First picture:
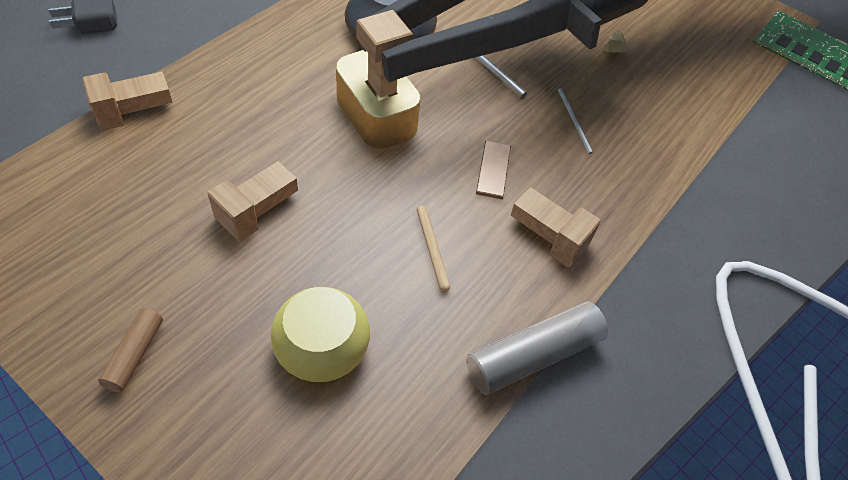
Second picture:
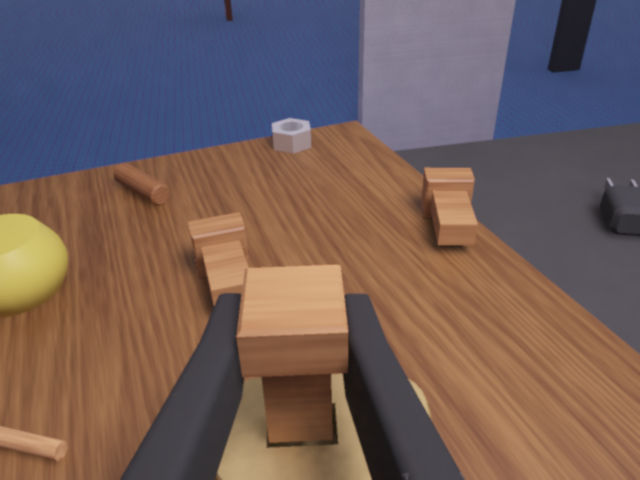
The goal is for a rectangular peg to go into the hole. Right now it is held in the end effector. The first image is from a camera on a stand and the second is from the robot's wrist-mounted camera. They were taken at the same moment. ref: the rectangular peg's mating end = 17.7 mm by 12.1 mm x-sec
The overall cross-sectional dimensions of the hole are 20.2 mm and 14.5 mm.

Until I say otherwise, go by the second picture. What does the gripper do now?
It's lined up and straight, so guide it straight in.
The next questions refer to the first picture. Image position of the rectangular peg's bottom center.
[382, 86]
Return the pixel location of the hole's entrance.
[381, 87]
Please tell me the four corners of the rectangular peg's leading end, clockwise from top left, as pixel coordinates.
[367, 80], [383, 75], [396, 92], [380, 97]
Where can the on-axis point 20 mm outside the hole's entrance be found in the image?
[382, 63]
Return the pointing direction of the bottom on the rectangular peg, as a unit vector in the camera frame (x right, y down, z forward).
[-0.09, 0.57, 0.82]
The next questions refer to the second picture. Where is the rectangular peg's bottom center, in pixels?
[300, 423]
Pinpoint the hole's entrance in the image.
[302, 424]
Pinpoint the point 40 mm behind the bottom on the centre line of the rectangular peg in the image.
[293, 319]
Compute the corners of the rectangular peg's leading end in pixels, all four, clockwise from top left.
[270, 407], [330, 404], [332, 439], [269, 442]
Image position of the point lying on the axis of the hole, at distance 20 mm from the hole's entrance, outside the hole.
[299, 376]
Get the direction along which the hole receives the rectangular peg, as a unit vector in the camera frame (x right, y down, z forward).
[0.02, 0.83, 0.56]
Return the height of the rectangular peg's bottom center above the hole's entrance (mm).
1 mm
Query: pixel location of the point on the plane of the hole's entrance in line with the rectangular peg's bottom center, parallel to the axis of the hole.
[300, 425]
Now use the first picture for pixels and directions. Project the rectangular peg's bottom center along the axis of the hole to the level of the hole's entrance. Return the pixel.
[382, 87]
